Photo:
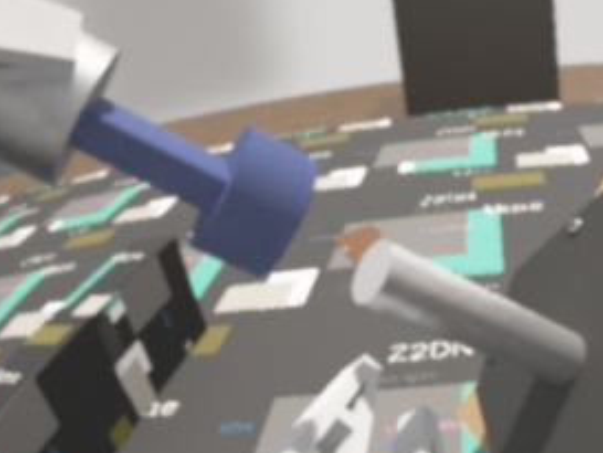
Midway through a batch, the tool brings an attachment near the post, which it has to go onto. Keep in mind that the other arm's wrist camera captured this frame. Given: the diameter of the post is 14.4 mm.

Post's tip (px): (371, 271)
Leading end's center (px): (284, 218)
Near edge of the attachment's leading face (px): (300, 224)
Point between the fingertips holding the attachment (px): (62, 97)
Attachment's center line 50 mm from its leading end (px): (32, 92)
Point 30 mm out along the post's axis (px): (243, 212)
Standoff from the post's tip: 24.8 mm
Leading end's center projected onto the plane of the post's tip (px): (395, 270)
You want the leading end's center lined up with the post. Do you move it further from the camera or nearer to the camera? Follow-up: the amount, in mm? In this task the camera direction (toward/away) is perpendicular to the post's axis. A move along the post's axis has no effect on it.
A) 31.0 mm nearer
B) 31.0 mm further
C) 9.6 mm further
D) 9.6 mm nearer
C
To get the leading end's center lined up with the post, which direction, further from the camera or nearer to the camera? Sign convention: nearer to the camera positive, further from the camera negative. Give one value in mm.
-9.6
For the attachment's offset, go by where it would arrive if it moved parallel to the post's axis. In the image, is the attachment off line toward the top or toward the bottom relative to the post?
Toward the top
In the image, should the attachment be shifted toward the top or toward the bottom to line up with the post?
Toward the bottom
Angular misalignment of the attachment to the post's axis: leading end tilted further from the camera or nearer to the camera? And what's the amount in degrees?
Nearer, 2 degrees
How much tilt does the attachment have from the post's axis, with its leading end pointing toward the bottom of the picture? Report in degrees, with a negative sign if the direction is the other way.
1
